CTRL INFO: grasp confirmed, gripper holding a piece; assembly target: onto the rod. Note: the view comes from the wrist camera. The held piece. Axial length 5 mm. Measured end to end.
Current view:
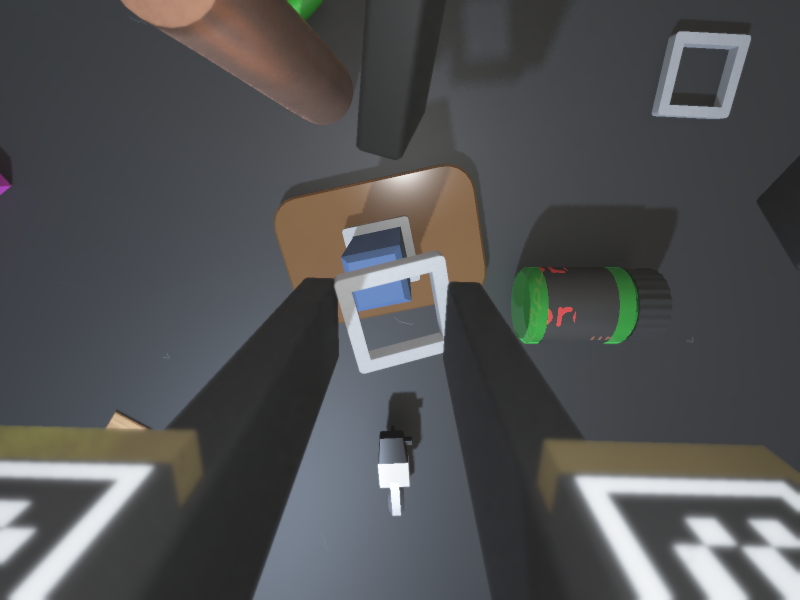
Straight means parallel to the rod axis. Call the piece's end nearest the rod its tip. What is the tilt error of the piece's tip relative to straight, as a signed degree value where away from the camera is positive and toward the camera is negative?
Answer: -4°
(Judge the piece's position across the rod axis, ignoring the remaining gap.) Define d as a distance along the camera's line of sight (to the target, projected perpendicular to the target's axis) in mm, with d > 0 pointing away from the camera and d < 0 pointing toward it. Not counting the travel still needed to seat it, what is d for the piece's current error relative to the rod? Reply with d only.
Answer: -1.1
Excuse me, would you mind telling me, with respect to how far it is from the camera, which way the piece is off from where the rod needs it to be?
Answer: Too near the camera
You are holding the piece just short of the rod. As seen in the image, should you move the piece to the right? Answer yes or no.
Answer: No
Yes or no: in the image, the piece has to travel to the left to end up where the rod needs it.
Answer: Yes
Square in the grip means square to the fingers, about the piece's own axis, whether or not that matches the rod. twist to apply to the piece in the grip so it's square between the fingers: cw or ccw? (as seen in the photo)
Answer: cw
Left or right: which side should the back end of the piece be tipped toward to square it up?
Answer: Left
